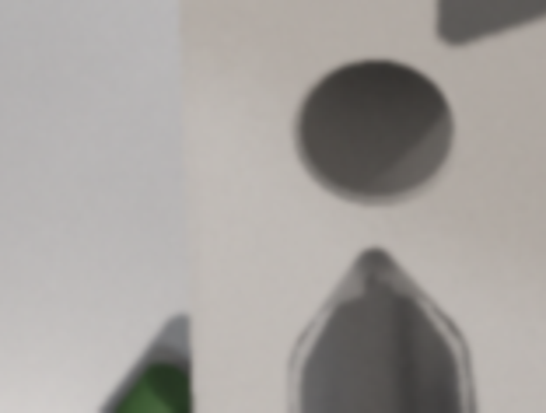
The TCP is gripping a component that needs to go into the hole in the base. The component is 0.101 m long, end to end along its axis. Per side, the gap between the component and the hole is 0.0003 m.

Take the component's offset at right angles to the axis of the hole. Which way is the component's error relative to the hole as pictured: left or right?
Right
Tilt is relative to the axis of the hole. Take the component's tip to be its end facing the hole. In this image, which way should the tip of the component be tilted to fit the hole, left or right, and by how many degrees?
Right, 5 degrees
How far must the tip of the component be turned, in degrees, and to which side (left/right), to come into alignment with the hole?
5 degrees, right
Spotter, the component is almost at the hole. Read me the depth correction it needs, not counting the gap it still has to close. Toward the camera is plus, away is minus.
+0.7 mm
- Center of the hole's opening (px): [376, 132]
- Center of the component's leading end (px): [373, 265]
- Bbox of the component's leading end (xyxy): [352, 247, 394, 283]
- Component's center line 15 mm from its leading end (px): [379, 376]
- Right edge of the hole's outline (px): [454, 139]
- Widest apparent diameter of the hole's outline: 155 px
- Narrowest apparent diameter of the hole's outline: 137 px
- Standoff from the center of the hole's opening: 21.2 mm
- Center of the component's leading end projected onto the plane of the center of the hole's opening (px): [384, 138]
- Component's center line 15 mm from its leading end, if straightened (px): [364, 377]
